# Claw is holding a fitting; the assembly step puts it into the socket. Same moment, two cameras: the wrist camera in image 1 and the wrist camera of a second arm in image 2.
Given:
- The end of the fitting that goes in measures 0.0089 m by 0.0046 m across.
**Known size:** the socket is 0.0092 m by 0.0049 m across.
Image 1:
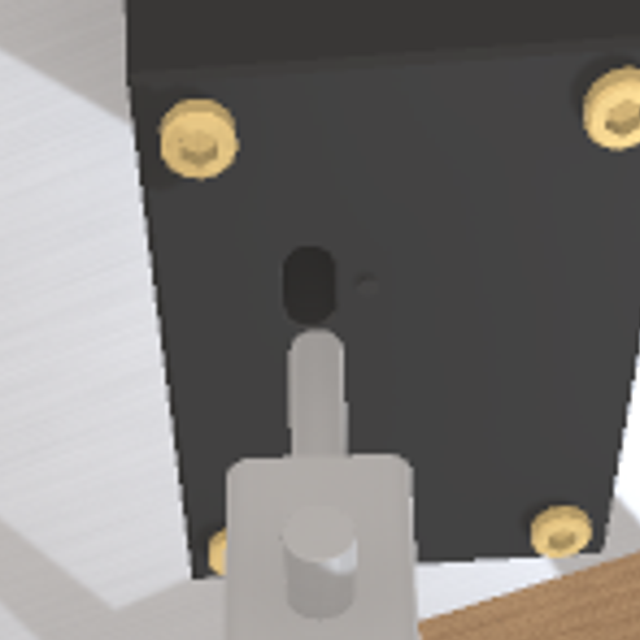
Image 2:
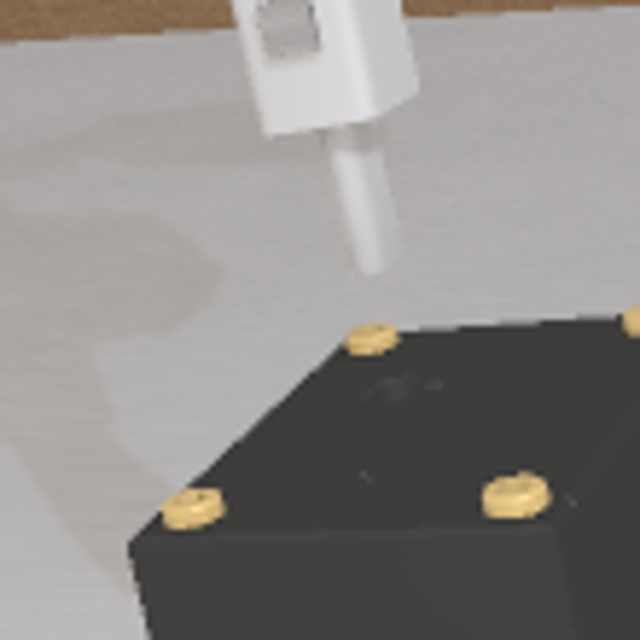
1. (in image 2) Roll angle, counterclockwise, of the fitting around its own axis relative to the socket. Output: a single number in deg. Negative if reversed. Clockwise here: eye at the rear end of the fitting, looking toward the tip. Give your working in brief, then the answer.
Across its tip, its midline runs from [361, 268] to [396, 263]
Matched to the socket, that would run from [361, 268] to [396, 263]
So it's rolled about 0°
Final answer: 0
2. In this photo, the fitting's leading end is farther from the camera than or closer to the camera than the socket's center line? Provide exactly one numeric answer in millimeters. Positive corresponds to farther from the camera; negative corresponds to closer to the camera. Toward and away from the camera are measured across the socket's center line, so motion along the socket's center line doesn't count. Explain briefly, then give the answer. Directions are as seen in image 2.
Image 2: tip at [378, 265], socket at [390, 391]
Image 1: tip at [317, 368], socket at [309, 288]
Let g be the gap along the axis, d the offset away from image 2's camera, and s the offset to the right in image 2
s ≈ 1.6 mm
In image 2 it looks 14.4 mm out along the axis: 0.95 g + 0.31 d = 14.4
In image 1 it looks 6.6 mm out along the axis: 0.67 g - 0.69 d - 0.29 s = 6.6
Solving: g = 14.0 mm, d = 3.4 mm
Final answer: 3.4
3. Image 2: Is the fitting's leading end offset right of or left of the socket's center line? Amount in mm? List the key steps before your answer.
Tip at [378, 265], socket at [390, 391]
Gap along the axis ≈ 14.1 mm
Pushed straight in, it lands at [402, 379]
Its miss has a component of 14.1 px right
Scale that way ≈ 8.6 px/mm
Offset = 14.1 / 8.6 = 1.6 mm
Final answer: 1.6 mm right
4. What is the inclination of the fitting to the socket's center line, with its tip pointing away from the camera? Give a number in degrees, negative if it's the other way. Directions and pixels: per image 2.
-3
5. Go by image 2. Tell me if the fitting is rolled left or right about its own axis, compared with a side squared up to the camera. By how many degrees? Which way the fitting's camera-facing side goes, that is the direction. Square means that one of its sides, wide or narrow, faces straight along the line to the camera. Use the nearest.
Unclear from this view: probably between 40 degrees left and 4 degrees left. A closer look or another angle would help.
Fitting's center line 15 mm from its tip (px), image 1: [319, 495]
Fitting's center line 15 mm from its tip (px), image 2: [349, 141]
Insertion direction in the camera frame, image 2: [0.22, 0.96, 0.20]
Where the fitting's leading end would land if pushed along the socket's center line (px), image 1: [309, 255]
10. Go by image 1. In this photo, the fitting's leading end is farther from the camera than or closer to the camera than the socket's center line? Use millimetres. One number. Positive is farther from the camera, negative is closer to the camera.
-3.7
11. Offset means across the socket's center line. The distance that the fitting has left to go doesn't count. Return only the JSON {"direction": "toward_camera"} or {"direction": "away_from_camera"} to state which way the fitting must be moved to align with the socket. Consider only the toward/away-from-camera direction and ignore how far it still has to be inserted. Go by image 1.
{"direction": "away_from_camera"}
